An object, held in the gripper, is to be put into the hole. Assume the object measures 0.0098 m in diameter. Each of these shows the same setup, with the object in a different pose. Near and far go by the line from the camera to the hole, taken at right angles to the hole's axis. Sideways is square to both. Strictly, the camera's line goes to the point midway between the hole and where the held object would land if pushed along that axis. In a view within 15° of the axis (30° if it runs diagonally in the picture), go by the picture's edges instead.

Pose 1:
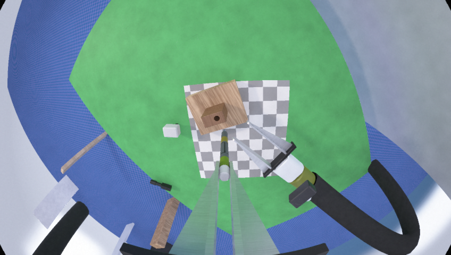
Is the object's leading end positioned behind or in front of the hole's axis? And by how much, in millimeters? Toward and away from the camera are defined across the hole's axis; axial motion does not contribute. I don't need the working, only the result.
9.5 mm behind

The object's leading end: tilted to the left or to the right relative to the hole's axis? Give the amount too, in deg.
2° left

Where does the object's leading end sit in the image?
(224, 129)

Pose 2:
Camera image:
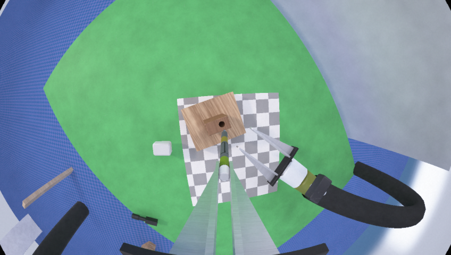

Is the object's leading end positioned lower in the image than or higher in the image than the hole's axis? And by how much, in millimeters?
9.7 mm lower

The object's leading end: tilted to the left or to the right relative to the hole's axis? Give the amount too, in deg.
10° right

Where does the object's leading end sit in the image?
(224, 129)

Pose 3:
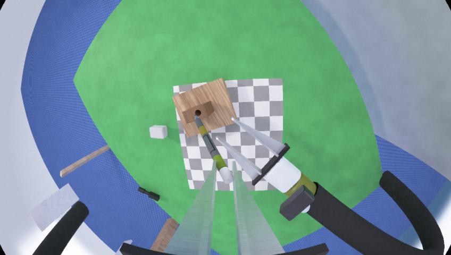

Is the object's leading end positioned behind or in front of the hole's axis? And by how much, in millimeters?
2.6 mm behind

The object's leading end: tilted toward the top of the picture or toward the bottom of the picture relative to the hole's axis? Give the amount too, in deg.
26° up

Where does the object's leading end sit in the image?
(194, 114)

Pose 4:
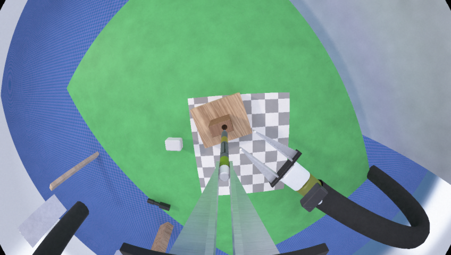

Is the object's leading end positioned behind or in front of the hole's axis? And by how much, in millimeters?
0.3 mm behind

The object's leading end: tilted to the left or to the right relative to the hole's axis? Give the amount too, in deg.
0°

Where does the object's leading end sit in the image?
(224, 129)

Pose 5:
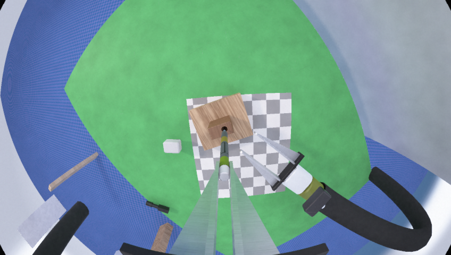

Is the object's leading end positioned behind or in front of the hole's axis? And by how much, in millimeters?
0.0 mm

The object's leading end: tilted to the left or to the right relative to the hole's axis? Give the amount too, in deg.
0°

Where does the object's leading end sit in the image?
(224, 129)

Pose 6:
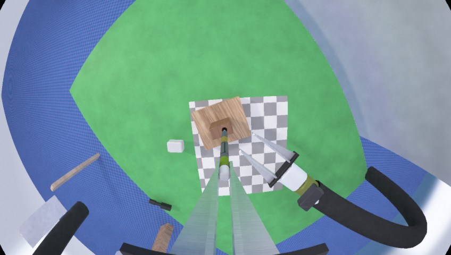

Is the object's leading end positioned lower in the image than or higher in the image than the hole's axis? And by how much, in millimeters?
8.0 mm higher

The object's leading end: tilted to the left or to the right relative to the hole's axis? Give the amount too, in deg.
0°

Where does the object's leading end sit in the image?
(224, 129)

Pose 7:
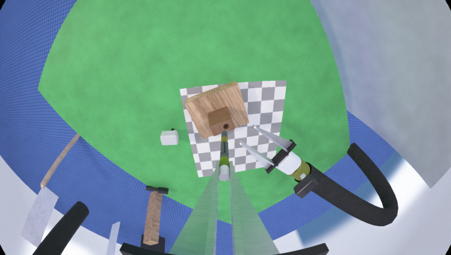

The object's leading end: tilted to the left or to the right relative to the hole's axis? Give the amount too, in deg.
4° right

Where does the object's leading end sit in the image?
(224, 129)

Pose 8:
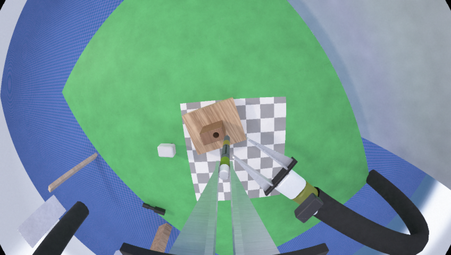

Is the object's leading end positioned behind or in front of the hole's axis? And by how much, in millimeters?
1.8 mm in front

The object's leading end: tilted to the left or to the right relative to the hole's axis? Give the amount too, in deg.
2° right

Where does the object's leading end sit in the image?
(227, 134)
